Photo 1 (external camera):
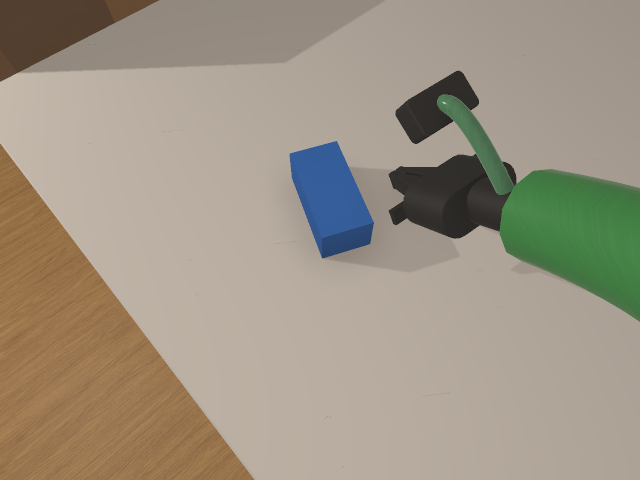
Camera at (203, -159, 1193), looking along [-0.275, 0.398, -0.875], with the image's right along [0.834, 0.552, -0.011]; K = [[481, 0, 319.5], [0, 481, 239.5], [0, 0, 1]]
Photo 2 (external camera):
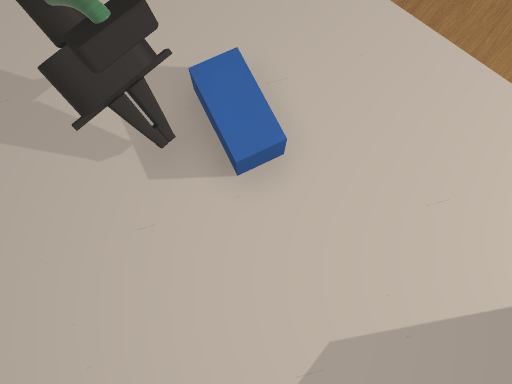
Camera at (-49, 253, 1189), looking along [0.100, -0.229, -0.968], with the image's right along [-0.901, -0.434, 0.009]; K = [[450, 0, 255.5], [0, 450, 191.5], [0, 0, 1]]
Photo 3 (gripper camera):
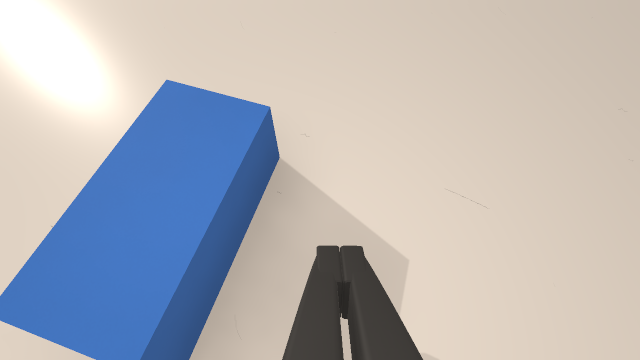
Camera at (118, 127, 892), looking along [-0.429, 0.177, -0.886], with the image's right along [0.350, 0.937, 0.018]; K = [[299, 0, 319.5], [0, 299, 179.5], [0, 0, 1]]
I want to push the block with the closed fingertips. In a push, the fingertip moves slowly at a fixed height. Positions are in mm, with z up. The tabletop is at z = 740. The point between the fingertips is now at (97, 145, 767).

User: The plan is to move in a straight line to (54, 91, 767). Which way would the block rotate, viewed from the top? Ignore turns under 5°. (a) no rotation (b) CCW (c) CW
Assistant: a
